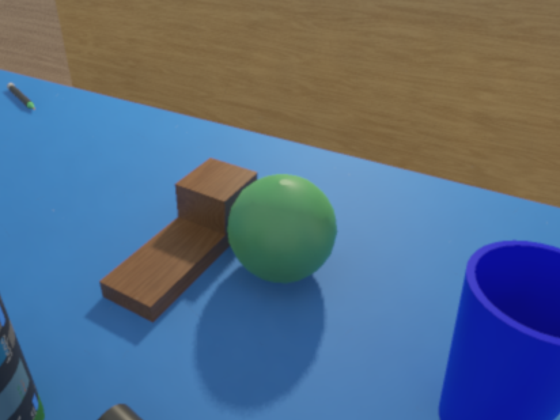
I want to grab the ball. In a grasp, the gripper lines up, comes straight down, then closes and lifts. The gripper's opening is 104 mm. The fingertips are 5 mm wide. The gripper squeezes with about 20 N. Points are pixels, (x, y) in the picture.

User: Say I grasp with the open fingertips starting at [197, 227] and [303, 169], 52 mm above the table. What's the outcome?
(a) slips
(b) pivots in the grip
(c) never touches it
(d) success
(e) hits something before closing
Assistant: a
